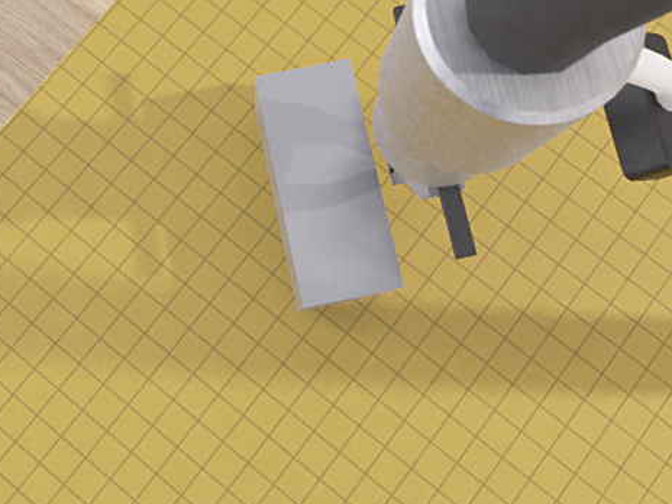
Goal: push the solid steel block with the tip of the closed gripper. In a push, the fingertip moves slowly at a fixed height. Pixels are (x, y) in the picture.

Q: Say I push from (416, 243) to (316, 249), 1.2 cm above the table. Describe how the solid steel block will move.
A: It slides, and turns clockwise by about 25° (seen from above).
